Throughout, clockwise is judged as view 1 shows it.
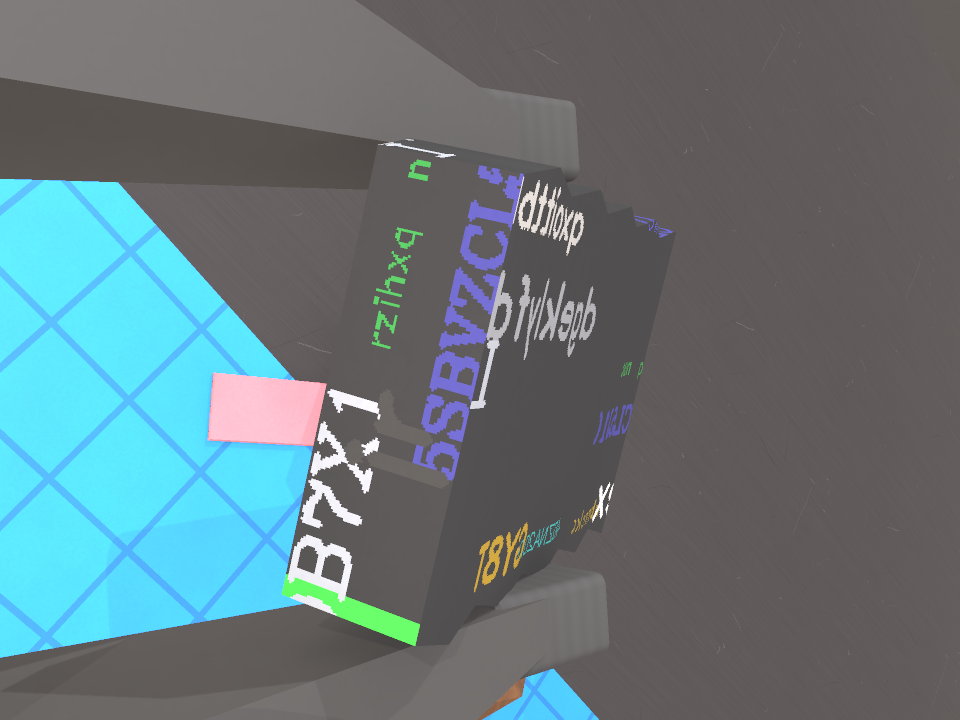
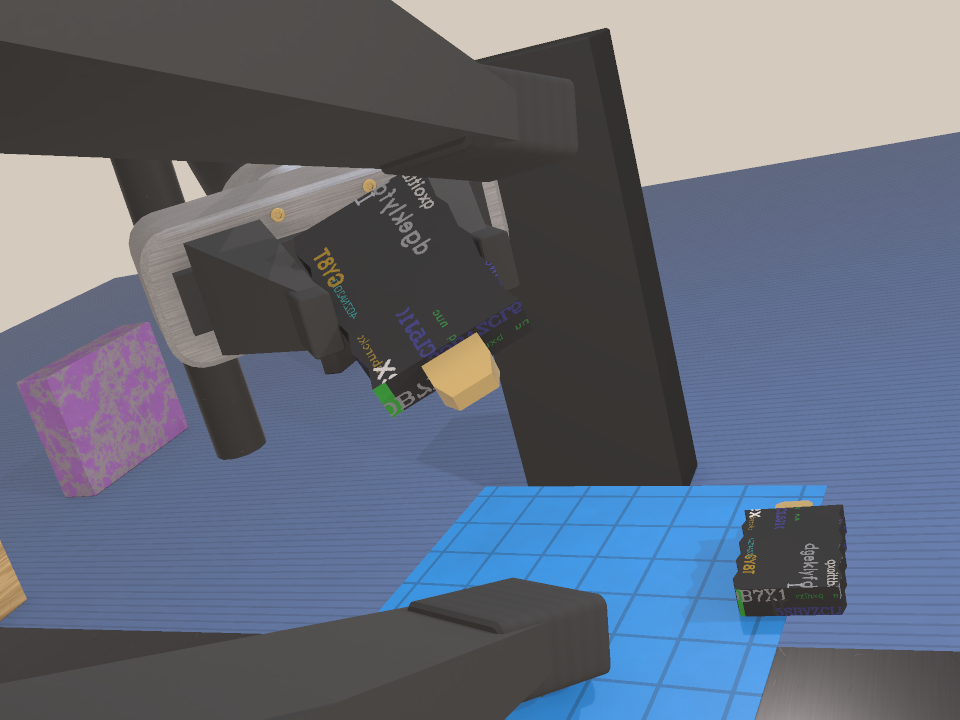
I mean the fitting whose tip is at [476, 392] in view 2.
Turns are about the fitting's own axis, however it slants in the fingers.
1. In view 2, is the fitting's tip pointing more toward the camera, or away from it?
Toward
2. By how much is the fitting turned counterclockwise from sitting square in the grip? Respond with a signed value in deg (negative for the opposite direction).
-17.7
